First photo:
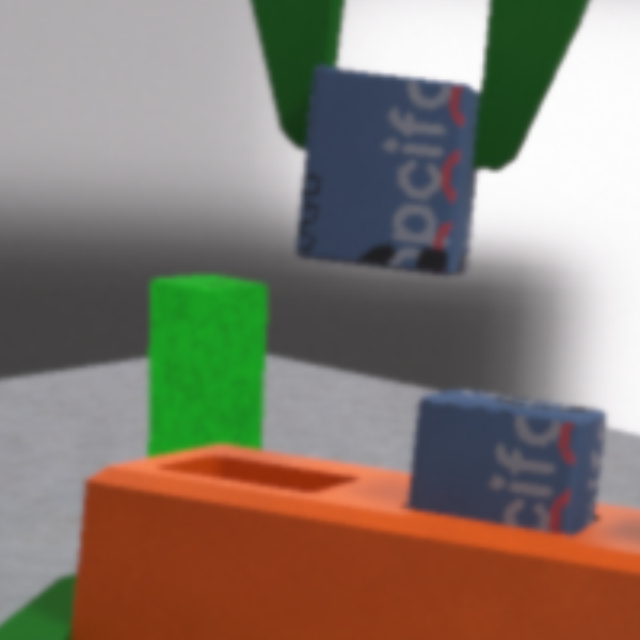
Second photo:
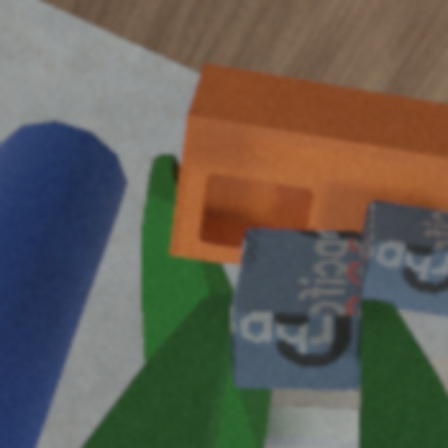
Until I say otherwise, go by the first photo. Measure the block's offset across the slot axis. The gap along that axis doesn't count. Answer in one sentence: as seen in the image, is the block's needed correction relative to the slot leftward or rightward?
Its needed correction is leftward.

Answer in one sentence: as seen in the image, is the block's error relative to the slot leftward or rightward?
Its error is rightward.

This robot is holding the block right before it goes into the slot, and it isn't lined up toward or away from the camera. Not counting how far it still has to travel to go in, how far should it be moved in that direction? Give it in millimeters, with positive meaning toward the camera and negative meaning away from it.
+4.5 mm

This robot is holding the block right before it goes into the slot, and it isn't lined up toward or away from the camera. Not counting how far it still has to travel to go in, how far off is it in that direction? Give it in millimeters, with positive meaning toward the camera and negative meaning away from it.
-4.5 mm
